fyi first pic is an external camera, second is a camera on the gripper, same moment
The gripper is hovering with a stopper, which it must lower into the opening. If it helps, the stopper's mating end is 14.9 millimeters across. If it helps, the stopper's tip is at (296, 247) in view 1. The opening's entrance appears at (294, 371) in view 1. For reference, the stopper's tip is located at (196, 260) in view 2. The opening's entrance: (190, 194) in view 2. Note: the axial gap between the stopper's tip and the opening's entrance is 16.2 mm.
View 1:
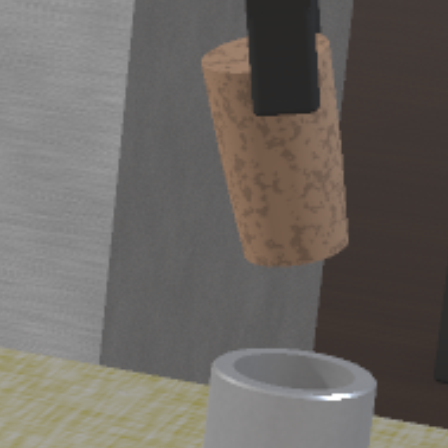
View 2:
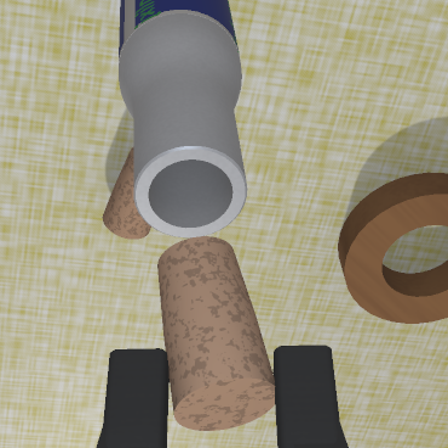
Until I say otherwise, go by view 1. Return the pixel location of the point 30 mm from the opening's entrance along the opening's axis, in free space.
(320, 142)
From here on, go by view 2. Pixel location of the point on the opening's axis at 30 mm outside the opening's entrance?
(201, 312)
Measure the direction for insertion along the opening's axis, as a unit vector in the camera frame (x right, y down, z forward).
[-0.08, -0.54, 0.84]
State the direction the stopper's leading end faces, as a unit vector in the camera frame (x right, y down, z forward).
[-0.19, -0.72, 0.67]
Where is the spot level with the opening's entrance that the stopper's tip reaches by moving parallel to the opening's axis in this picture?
(191, 201)
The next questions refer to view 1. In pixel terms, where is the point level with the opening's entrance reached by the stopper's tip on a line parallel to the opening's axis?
(282, 369)
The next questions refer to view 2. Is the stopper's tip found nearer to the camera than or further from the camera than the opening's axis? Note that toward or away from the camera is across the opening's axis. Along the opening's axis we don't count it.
Further
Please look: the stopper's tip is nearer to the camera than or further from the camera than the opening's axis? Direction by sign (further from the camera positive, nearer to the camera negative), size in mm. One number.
1.5
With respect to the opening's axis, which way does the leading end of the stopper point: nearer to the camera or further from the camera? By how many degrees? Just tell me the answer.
14° nearer
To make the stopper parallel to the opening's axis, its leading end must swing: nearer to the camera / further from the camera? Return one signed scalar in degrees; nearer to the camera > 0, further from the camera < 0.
-14
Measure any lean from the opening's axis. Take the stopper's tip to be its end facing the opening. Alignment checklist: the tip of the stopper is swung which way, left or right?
left
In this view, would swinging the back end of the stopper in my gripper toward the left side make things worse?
No
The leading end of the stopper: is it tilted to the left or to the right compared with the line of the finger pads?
Left
